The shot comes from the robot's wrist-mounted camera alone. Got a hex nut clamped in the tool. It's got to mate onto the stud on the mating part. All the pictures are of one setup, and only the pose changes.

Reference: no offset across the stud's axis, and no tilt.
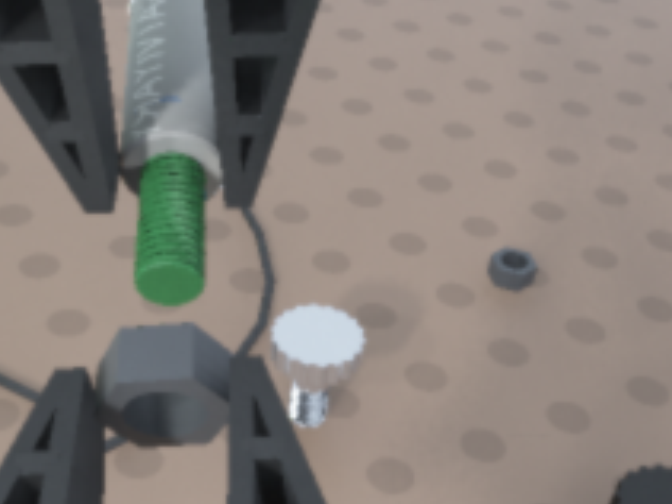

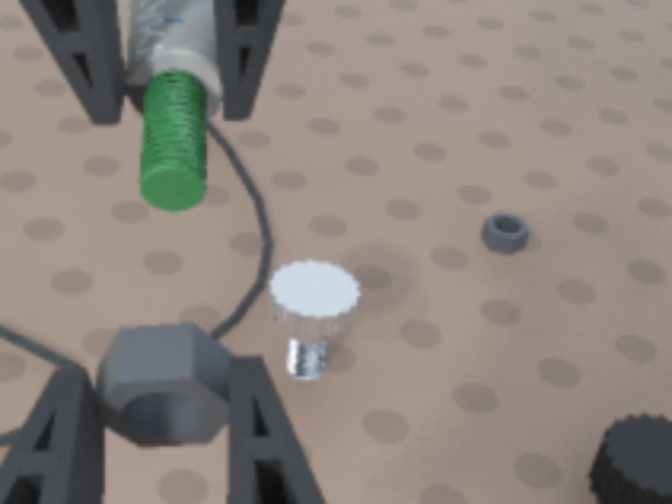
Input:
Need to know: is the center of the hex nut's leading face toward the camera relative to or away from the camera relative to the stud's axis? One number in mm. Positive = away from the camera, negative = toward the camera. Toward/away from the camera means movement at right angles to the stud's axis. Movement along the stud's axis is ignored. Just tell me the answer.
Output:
0
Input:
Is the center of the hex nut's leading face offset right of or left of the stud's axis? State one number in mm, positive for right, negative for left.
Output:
0
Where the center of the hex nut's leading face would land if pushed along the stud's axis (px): [172, 190]

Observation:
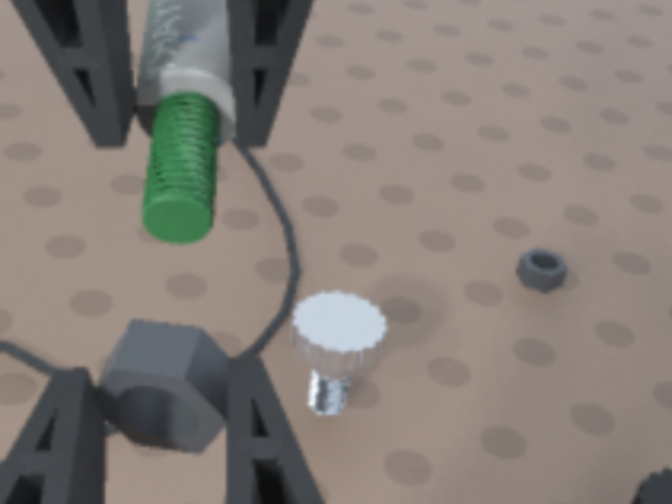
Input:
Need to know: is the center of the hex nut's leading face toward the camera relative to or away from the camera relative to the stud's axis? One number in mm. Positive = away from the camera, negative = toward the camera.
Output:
8
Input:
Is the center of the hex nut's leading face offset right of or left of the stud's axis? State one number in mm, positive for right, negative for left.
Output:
2
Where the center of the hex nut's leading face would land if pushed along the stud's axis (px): [186, 260]

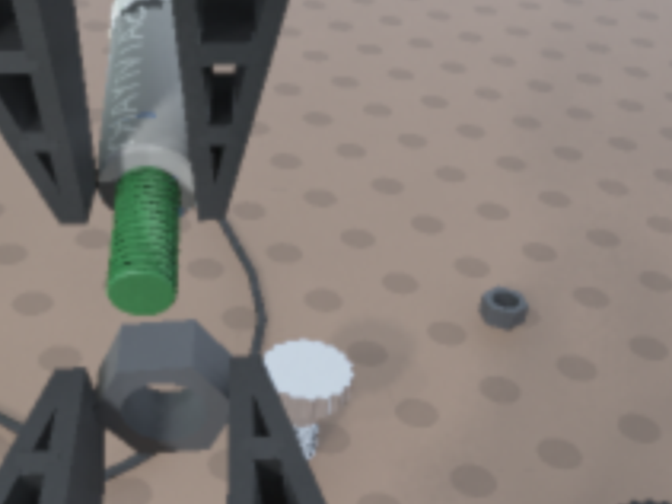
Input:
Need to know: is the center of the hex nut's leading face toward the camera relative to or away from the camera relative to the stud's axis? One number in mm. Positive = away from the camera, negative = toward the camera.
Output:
-1
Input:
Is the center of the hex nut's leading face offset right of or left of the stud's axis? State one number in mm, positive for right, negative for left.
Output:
4
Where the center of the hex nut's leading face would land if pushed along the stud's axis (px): [171, 293]

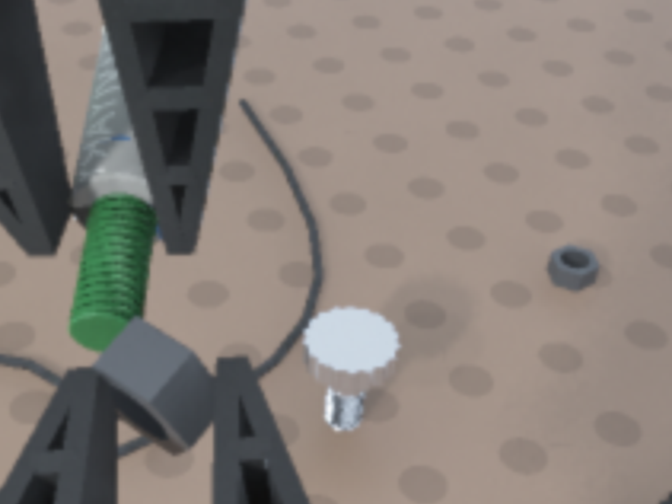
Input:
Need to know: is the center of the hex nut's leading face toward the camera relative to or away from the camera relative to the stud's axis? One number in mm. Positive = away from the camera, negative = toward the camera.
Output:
-4
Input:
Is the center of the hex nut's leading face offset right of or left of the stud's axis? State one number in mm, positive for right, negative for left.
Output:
10
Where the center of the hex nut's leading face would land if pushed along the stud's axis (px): [180, 330]
